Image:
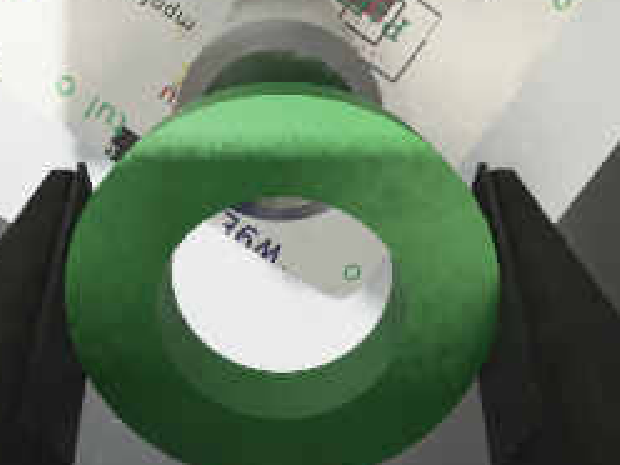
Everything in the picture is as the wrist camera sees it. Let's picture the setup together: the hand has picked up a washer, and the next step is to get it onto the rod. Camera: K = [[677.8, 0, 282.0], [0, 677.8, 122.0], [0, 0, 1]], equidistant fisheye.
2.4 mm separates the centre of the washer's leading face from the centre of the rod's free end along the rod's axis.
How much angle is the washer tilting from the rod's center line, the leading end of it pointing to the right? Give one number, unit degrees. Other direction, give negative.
-0.7
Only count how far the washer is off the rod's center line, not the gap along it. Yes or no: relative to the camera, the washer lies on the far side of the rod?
Yes
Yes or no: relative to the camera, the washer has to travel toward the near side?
Yes
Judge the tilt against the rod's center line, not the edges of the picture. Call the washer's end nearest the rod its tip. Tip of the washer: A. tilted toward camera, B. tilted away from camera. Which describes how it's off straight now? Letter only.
B
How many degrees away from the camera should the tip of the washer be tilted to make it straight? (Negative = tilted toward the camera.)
-5.3°
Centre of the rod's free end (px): [278, 131]
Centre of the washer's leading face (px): [282, 277]
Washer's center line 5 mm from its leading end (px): [282, 305]
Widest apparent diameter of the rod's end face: 166 px
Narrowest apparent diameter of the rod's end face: 158 px
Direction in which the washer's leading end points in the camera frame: [0.00, -0.18, 0.98]
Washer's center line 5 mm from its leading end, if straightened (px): [281, 310]
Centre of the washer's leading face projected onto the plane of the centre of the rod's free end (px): [283, 263]
